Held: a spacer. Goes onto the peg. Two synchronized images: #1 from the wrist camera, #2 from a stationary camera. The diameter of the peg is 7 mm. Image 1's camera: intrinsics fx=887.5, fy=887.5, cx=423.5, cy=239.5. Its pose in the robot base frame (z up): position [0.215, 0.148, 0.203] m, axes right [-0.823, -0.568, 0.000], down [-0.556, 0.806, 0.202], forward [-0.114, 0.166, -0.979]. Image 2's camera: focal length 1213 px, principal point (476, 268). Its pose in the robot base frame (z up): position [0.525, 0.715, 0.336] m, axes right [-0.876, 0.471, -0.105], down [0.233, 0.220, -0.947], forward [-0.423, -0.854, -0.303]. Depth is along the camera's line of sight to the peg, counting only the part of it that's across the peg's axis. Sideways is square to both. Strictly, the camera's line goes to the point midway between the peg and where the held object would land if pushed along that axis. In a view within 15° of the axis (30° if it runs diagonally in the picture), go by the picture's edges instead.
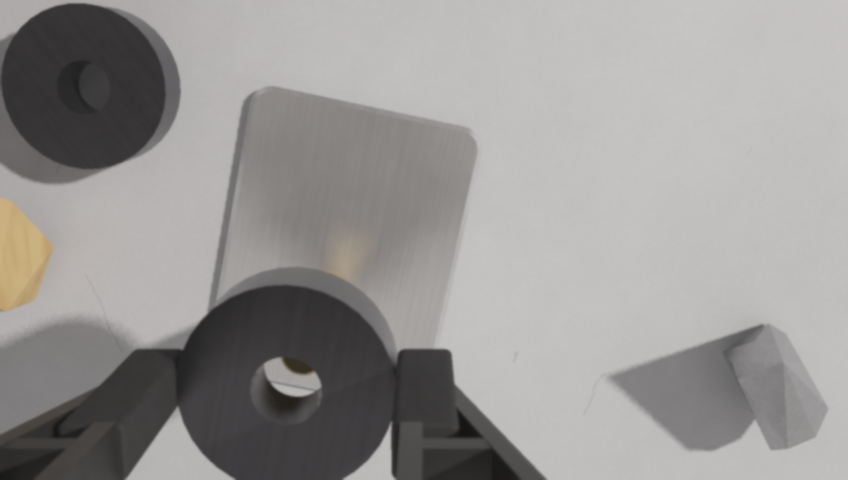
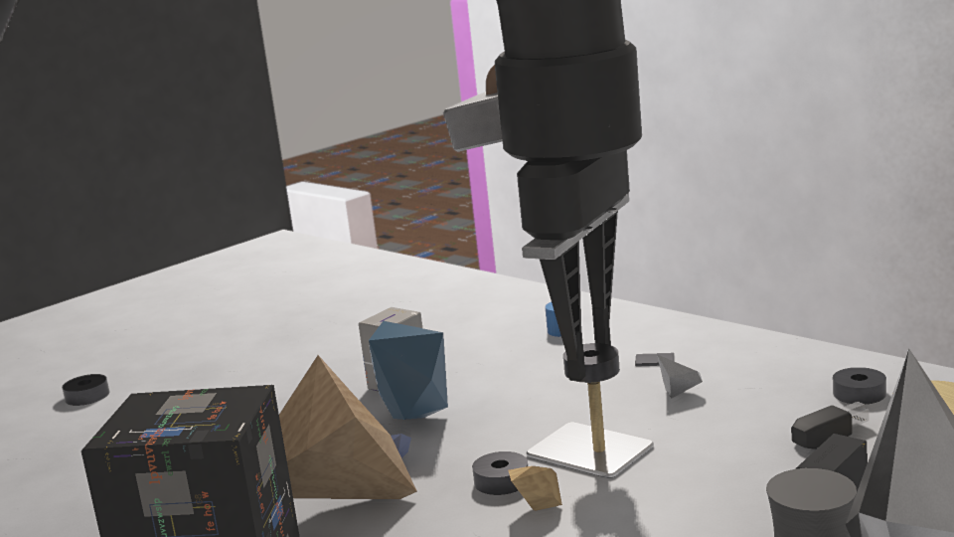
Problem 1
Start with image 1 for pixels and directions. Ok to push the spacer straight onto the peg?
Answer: Yes. It's lined up and straight, so push it straight on.
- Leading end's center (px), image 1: (297, 365)
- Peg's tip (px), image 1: (302, 355)
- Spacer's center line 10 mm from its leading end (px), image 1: (286, 389)
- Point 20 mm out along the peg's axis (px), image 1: (281, 405)
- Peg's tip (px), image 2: (593, 381)
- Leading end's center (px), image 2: (592, 371)
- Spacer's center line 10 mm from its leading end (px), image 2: (590, 354)
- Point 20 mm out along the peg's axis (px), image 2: (590, 347)
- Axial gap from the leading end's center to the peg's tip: 5.6 mm
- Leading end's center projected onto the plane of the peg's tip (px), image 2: (592, 381)
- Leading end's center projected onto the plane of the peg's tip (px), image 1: (302, 352)
